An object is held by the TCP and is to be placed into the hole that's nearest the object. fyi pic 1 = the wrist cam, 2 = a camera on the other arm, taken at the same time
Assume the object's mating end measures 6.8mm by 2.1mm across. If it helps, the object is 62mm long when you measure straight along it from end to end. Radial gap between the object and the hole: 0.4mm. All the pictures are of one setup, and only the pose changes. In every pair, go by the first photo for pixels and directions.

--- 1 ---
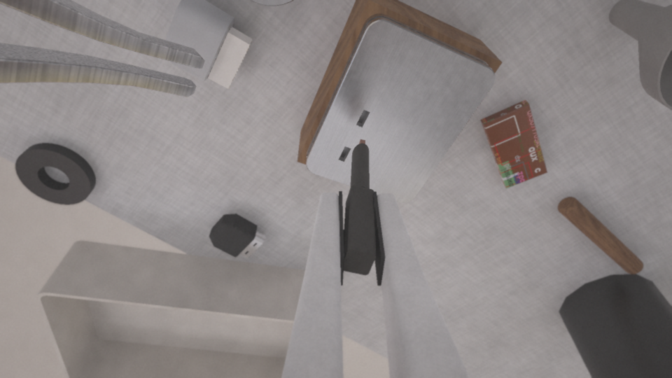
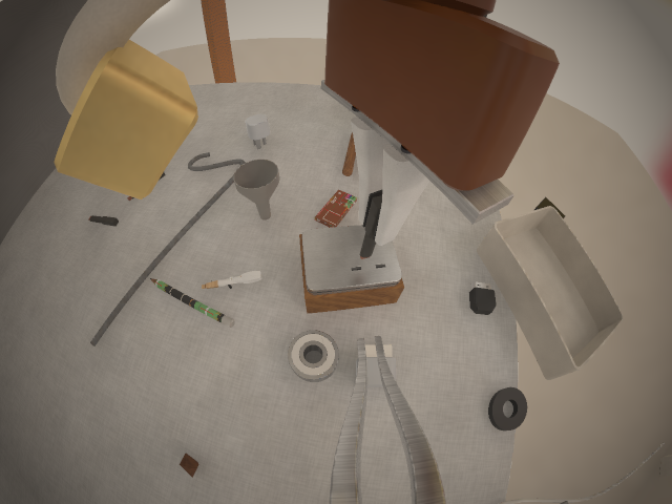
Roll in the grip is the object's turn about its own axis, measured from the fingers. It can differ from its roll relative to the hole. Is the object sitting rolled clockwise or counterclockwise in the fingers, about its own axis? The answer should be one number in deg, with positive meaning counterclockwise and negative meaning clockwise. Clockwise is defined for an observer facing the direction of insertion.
-12
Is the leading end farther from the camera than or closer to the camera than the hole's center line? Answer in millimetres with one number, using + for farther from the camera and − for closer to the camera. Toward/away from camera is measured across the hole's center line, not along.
4.3
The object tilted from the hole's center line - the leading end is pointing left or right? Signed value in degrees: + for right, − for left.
4
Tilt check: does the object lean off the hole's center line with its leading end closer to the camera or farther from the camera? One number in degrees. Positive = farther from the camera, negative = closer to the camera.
2
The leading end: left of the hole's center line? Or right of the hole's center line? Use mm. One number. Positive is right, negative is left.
-2.5
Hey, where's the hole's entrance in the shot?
[363, 118]
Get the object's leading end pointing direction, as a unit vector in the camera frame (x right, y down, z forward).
[0.06, -0.60, 0.80]

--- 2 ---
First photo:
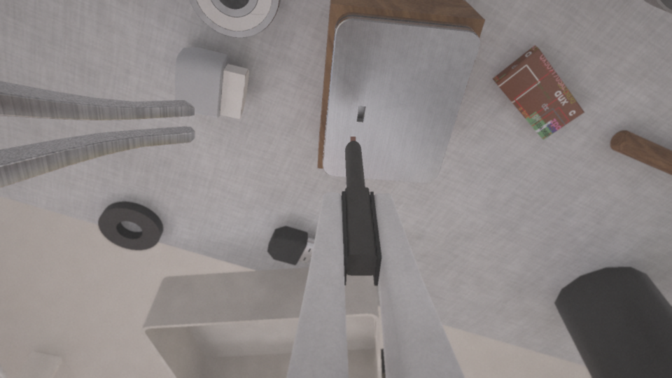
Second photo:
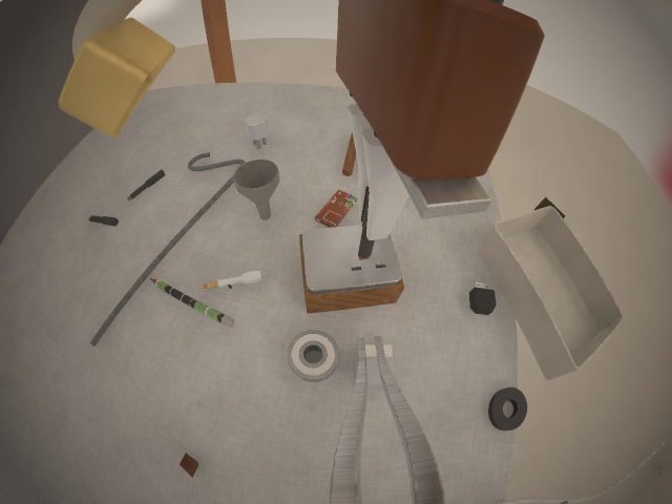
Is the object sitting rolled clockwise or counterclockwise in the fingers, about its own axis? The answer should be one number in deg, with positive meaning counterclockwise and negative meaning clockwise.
0
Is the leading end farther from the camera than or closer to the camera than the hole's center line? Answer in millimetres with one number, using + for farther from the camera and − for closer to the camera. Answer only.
1.6
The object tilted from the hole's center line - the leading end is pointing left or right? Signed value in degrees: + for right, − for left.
0
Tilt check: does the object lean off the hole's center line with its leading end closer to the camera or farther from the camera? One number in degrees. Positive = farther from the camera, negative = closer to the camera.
0
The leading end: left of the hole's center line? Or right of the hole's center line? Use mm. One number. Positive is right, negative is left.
-4.6
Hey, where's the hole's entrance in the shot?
[361, 114]
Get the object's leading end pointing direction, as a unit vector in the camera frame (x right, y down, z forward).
[-0.01, -0.62, 0.78]

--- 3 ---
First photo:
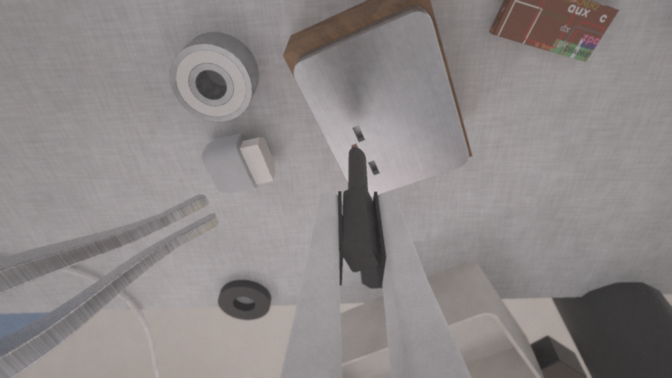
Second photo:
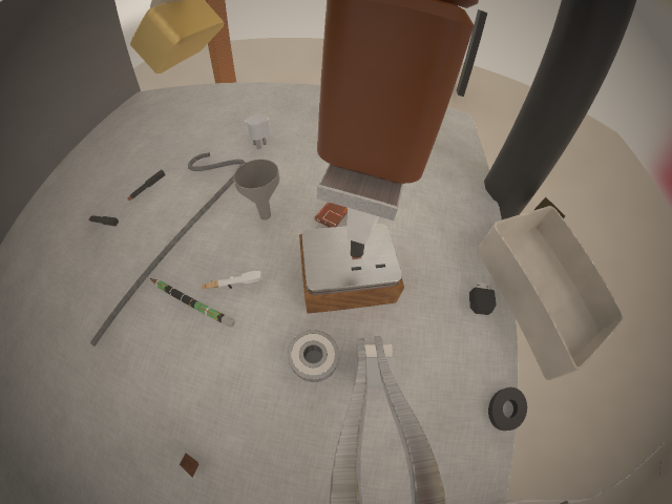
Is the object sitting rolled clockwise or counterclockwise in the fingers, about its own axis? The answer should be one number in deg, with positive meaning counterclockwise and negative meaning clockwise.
26
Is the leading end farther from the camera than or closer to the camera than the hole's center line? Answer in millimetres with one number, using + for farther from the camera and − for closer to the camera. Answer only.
-1.2
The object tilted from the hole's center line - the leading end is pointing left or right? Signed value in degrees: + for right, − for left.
1
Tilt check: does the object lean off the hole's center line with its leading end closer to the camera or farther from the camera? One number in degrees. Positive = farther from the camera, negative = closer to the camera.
3
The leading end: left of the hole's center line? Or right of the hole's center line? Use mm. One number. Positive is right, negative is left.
-1.1
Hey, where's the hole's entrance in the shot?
[358, 134]
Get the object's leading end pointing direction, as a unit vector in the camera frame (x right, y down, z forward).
[0.03, -0.55, 0.84]

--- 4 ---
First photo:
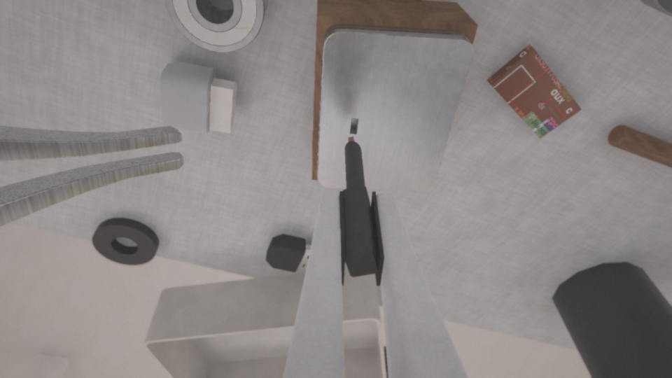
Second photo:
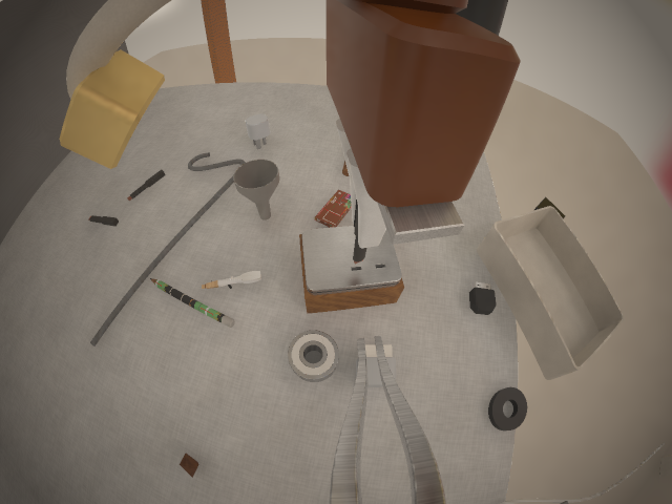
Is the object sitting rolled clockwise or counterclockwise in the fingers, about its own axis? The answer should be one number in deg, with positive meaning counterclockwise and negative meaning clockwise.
16
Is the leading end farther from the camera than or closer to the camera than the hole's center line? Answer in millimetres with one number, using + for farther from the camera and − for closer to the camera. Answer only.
-0.4
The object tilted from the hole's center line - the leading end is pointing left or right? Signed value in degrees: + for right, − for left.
2
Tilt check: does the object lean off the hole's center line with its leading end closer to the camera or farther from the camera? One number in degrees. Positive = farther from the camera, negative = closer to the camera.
2
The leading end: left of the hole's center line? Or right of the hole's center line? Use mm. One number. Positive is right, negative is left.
-1.6
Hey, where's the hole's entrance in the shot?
[354, 126]
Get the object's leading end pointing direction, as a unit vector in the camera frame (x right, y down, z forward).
[-0.01, -0.62, 0.78]

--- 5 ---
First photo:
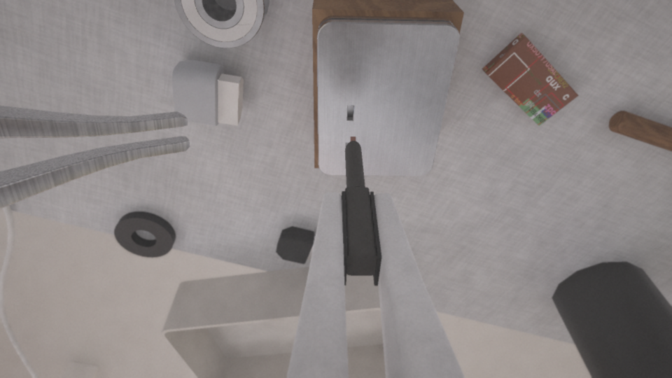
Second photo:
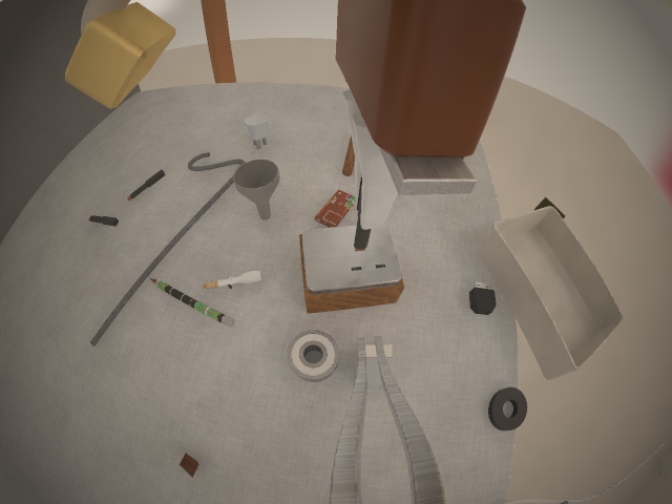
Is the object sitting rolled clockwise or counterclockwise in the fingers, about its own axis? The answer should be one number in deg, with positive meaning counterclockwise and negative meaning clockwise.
0
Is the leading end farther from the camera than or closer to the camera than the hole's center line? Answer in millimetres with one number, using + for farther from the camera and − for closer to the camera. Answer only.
0.0
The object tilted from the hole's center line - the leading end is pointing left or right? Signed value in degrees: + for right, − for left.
0
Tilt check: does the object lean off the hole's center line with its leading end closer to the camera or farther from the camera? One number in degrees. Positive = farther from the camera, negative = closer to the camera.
0
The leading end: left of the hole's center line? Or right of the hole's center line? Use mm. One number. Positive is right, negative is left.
0.0
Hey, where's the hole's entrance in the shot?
[350, 113]
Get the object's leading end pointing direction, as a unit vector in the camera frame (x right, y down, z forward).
[-0.01, -0.62, 0.78]
